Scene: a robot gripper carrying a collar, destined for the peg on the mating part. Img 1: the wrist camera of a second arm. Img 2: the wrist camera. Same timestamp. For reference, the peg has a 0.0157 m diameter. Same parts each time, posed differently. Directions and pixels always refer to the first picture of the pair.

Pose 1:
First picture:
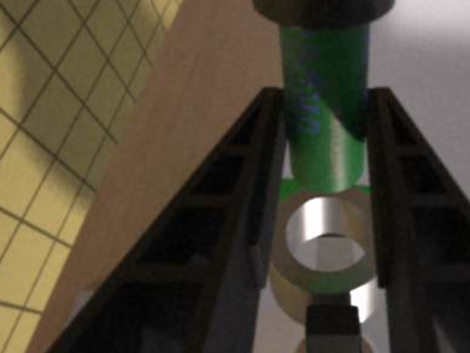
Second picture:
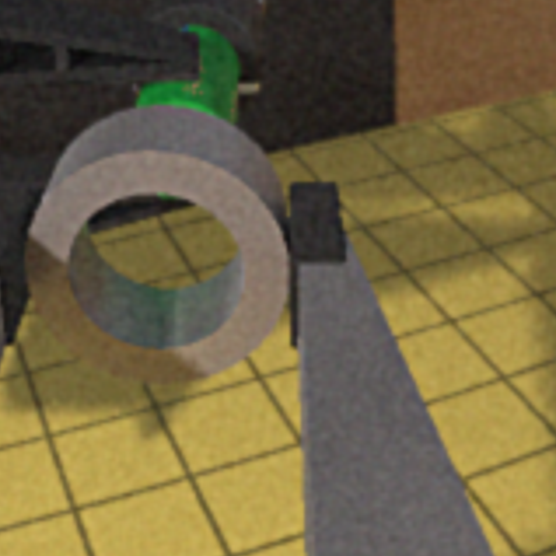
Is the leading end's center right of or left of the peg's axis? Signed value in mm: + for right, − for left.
0.0

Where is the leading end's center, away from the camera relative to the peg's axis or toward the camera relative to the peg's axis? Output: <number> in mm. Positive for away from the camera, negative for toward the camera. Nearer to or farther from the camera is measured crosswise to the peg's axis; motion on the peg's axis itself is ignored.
0.0

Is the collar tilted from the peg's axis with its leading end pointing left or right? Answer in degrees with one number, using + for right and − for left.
0

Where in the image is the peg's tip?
[327, 164]

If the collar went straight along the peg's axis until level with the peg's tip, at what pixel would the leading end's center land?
[327, 164]

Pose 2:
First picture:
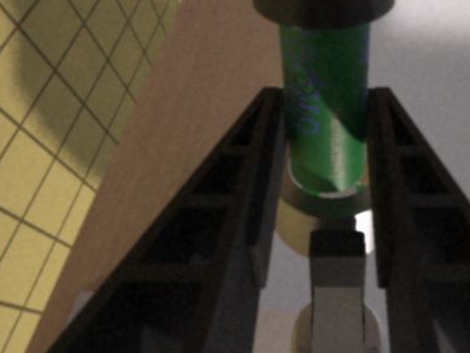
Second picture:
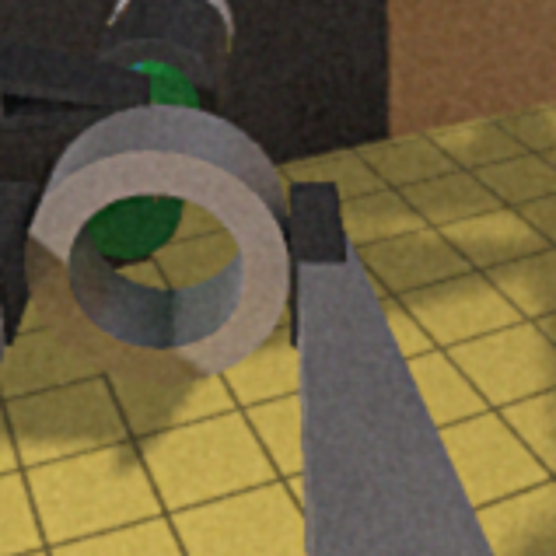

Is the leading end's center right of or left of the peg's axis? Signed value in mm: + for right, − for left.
1.2

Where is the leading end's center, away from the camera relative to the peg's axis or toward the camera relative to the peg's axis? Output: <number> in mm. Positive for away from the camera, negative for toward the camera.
6.2

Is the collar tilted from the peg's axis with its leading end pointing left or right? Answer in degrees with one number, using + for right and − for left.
0

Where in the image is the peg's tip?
[327, 164]

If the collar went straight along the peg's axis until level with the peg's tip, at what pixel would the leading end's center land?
[332, 144]

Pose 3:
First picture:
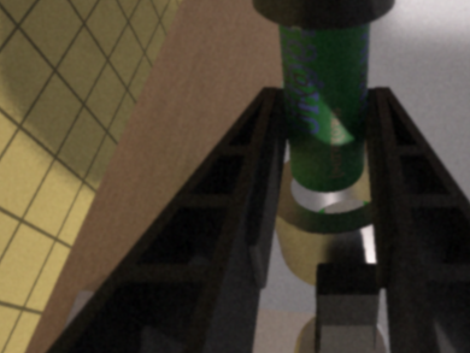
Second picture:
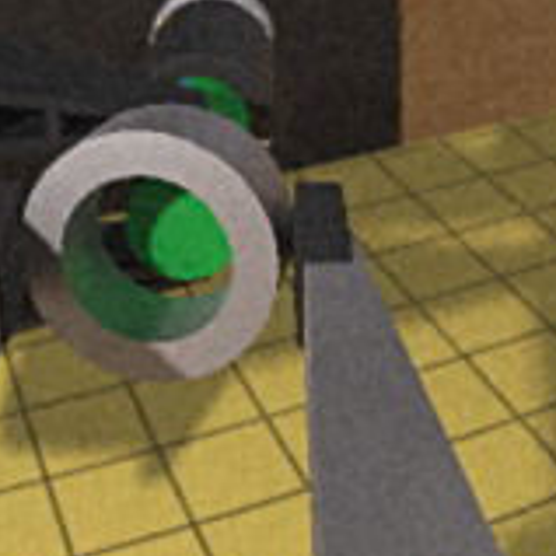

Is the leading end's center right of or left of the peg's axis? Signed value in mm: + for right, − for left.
2.3

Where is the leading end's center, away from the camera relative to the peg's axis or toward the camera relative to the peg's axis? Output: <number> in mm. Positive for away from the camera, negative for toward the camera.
-1.0

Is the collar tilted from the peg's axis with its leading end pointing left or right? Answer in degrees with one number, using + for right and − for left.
-8

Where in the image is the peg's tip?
[327, 164]

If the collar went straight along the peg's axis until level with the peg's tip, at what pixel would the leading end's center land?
[338, 167]
